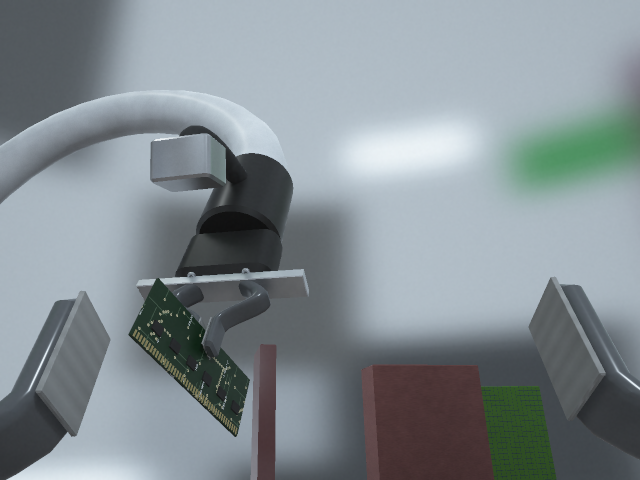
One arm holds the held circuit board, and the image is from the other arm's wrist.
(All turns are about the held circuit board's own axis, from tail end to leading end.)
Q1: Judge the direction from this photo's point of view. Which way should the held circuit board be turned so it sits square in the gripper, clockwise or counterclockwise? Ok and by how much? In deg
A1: 16° clockwise
